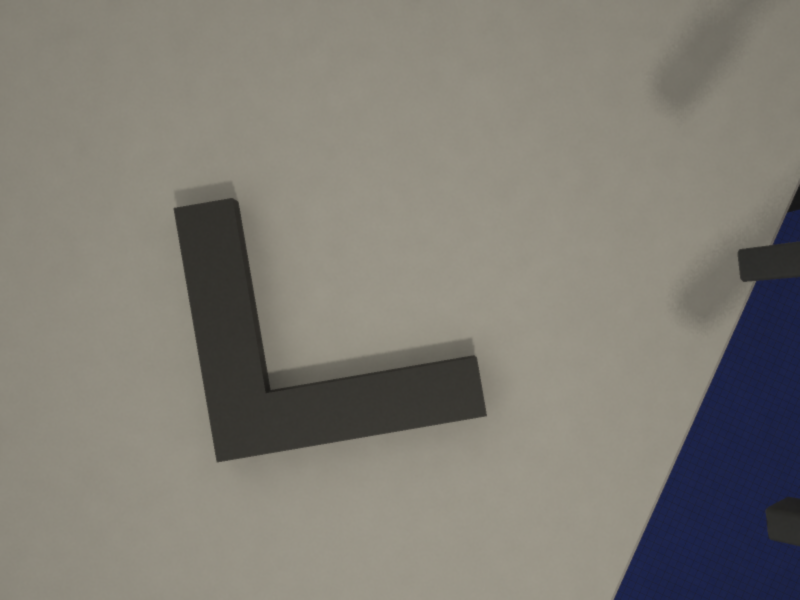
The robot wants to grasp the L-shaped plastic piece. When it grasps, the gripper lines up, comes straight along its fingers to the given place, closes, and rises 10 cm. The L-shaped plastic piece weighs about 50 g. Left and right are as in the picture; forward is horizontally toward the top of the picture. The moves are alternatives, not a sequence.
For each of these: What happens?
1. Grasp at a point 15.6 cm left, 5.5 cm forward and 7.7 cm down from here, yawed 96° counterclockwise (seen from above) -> A finger hits the L-shaped plastic piece on the way in.
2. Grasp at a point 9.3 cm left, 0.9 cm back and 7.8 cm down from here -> It's held firmly, and lifts cleanly.
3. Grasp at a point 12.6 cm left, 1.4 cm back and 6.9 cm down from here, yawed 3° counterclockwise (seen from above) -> The fingers miss it, and close on air.
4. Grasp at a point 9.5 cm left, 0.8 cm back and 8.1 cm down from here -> It's held firmly, and lifts cleanly.
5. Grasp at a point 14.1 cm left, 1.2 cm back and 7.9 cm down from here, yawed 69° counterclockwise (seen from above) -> A finger hits the L-shaped plastic piece on the way in.
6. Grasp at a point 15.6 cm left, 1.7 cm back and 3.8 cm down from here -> The fingers miss it, and close on air.
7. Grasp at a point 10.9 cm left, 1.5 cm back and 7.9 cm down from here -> It's held firmly, and lifts cleanly.
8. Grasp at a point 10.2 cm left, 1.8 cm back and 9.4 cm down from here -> A finger hits the table on the way in.
